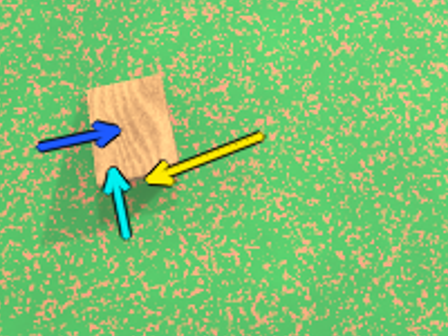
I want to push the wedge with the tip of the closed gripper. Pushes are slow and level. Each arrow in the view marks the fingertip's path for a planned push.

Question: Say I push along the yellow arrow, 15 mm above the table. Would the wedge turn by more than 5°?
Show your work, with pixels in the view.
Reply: The push goes from (260, 136) to (150, 179).
In the view, it goes mostly left.
The center of mass is at (134, 141).
The push's line passes below the center of mass.
Pushing left, below the center of mass, turns it clockwise.
Answer: Yes
